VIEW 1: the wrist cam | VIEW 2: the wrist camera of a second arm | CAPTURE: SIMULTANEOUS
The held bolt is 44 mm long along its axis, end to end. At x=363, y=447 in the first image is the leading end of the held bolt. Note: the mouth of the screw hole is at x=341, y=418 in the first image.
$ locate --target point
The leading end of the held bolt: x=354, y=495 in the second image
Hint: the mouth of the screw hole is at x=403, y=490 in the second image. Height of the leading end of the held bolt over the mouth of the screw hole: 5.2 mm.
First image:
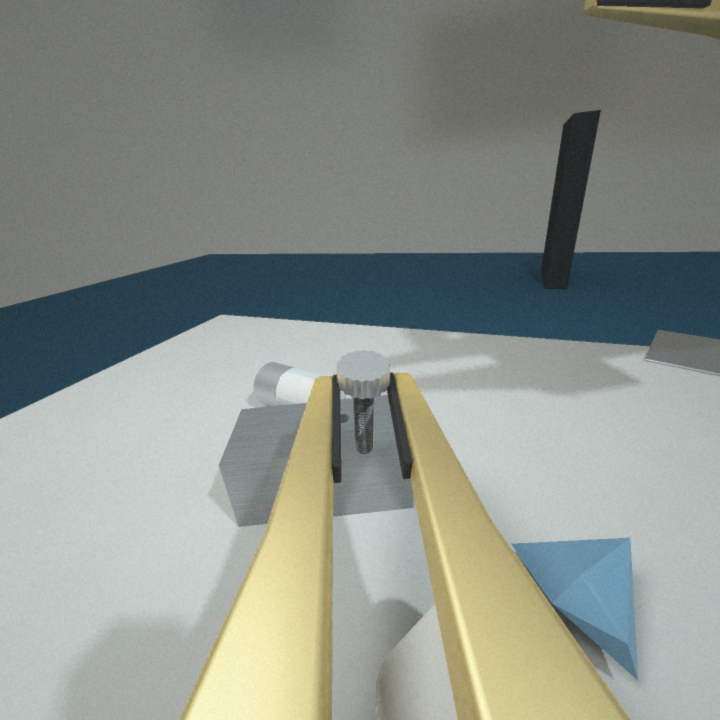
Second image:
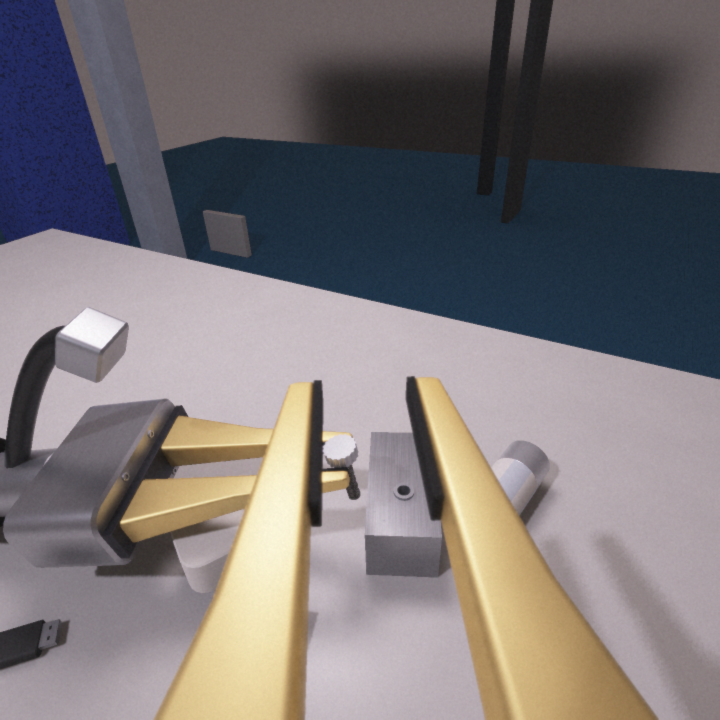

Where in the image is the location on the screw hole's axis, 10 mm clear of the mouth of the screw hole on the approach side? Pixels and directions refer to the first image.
x=339, y=402
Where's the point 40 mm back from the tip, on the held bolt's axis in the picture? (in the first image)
x=363, y=373
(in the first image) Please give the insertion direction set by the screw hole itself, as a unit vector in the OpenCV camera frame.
[0.07, 0.90, 0.44]
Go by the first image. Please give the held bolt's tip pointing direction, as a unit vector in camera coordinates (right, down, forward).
[0.01, 0.82, 0.57]
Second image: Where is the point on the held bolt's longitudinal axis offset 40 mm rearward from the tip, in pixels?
x=340, y=451
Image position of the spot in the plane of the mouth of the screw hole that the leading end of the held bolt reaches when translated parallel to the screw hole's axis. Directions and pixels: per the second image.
x=355, y=500
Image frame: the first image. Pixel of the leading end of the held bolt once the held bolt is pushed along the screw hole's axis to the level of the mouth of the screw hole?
x=364, y=457
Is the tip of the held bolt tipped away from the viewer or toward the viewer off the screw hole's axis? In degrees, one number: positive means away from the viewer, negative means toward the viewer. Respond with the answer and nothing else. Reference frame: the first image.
+9.2
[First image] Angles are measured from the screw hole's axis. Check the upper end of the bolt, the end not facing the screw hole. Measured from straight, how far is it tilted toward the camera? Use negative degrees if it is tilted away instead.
9.2°
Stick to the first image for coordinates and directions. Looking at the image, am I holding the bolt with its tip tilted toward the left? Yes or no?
Yes
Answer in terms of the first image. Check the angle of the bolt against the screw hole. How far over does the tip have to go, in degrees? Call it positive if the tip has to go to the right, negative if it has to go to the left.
+2.6°
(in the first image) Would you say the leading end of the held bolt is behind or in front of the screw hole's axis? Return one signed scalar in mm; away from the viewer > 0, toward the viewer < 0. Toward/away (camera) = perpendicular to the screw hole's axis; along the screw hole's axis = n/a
-31
